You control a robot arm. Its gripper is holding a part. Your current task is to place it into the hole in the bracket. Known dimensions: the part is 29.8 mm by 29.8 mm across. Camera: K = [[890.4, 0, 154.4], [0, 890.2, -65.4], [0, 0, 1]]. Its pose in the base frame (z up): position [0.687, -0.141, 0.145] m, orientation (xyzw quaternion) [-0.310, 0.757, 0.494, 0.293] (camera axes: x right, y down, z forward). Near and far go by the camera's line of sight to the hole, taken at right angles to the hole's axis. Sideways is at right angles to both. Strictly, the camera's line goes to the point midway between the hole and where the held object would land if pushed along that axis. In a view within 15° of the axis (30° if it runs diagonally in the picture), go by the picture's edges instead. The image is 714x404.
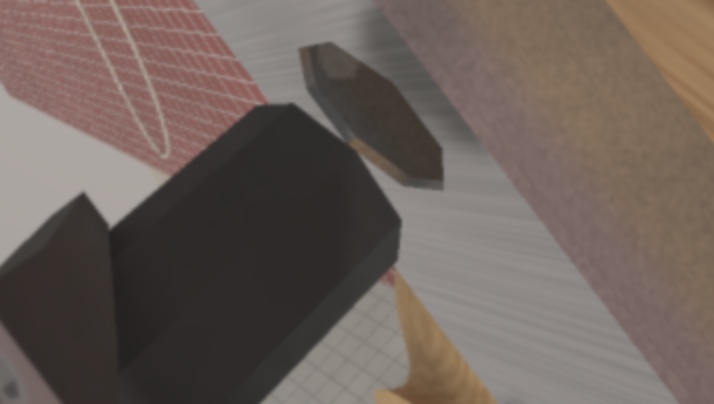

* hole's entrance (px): (368, 116)
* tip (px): (324, 179)
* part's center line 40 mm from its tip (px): (136, 355)
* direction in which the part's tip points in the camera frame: [0.75, -0.52, 0.41]
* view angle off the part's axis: 67°
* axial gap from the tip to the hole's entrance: 12.5 mm
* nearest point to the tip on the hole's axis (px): (316, 166)
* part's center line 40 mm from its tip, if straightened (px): (137, 360)

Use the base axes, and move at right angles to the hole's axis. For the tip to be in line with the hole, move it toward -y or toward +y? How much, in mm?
-y, 0.9 mm

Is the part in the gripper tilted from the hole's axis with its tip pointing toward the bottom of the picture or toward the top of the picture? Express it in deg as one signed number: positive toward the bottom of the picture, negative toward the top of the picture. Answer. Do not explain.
1

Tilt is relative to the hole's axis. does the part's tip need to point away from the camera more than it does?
no

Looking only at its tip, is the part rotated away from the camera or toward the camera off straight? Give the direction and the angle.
Away from the camera, 5°

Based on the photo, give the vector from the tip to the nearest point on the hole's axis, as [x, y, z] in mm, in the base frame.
[2.7, -0.9, 0.0]

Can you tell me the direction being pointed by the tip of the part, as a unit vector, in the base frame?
[-0.03, 0.08, -1.00]

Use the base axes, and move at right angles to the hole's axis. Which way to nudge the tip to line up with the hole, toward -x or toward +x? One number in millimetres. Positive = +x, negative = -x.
2.7

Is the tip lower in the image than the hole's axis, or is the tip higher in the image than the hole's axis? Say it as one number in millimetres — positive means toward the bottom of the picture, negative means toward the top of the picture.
2.5

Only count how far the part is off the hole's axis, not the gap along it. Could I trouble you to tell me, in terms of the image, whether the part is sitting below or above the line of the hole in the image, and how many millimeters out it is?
Below, 2.5 mm
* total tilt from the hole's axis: 5°
